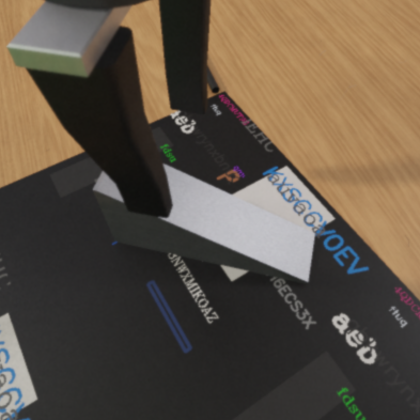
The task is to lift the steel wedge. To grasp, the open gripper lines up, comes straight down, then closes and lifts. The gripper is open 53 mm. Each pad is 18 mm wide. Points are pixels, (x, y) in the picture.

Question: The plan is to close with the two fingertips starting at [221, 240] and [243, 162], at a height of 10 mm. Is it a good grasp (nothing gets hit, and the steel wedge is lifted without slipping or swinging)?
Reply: No.
